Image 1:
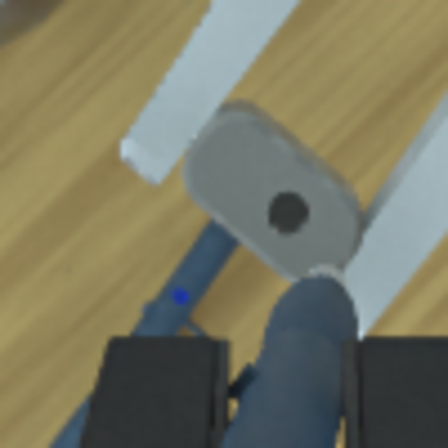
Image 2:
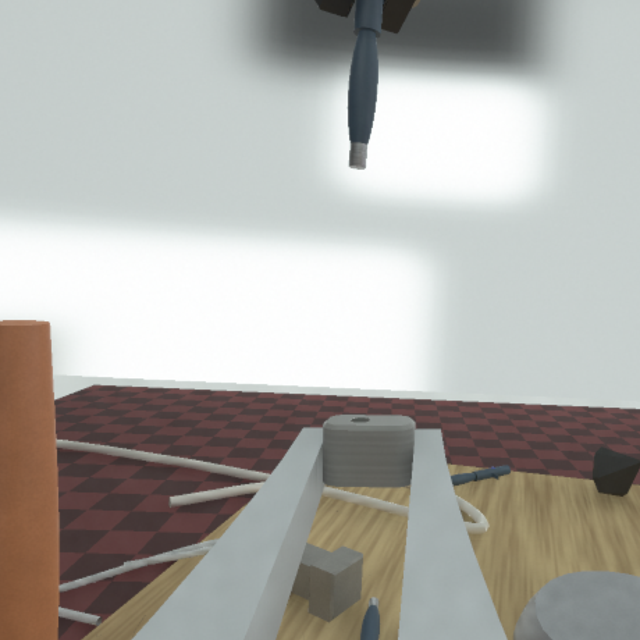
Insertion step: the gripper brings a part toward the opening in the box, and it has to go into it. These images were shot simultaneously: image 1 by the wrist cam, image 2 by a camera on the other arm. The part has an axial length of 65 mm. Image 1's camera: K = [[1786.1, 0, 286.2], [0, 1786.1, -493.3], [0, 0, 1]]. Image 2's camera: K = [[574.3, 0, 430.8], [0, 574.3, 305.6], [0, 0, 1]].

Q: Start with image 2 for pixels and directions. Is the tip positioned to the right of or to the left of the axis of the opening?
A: Left

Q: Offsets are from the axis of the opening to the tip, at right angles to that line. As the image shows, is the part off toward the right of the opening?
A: No

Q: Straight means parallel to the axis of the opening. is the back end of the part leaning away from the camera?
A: yes

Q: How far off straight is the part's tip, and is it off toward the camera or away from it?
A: 2°, toward the camera

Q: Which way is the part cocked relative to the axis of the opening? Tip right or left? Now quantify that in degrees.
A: 4° left

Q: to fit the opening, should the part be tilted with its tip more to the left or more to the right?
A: right

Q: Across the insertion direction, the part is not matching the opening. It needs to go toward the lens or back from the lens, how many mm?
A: Back from the lens, 4.7 mm.

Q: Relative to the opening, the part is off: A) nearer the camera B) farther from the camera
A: A
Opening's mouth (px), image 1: (287, 213)
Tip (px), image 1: (324, 290)
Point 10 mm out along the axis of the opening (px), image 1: (287, 226)
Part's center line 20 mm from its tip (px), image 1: (311, 338)
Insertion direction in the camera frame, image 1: [0.00, 0.22, 0.97]
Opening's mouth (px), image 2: (360, 420)
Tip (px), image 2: (357, 167)
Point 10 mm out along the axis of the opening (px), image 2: (360, 383)
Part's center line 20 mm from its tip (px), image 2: (363, 88)
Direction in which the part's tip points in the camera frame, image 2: [-0.08, 1.00, 0.03]
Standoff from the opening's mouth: 66.2 mm
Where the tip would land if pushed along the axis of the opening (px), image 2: (356, 424)
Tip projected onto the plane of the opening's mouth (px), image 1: (313, 183)

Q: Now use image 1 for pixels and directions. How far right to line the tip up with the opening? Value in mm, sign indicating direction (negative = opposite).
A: -3.3

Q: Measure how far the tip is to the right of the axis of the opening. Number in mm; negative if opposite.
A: 3.3
